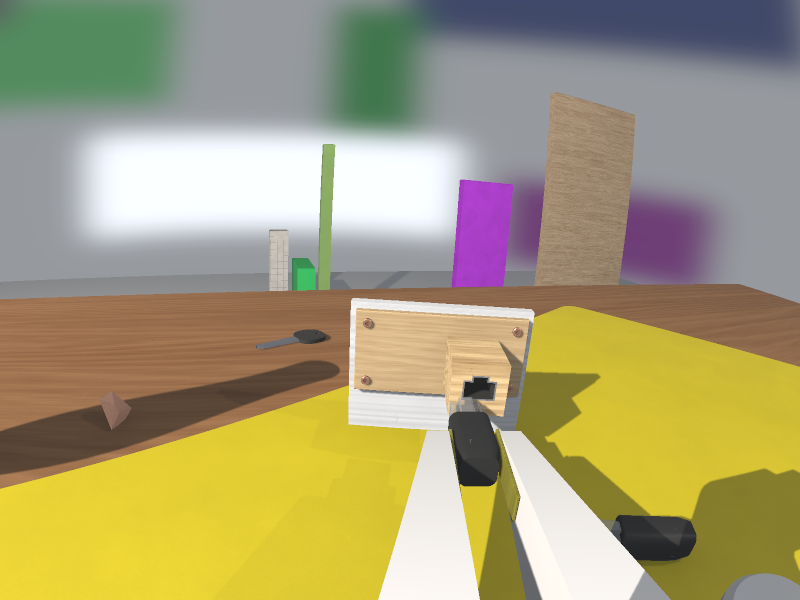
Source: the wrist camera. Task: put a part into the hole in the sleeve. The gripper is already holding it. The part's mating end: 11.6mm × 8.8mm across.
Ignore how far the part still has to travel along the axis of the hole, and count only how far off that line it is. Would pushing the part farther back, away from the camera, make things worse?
Yes

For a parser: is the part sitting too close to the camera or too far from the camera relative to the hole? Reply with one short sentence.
It is too far from the camera.

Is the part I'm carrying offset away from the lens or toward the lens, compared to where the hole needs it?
It's offset away from the lens.

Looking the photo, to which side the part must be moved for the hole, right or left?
Right

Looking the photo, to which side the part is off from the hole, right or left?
Left

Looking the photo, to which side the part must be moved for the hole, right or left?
Right

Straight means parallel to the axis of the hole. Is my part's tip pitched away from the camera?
Yes.

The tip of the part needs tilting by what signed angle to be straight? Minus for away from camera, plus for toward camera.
+2°

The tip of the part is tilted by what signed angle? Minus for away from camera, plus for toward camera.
-2°
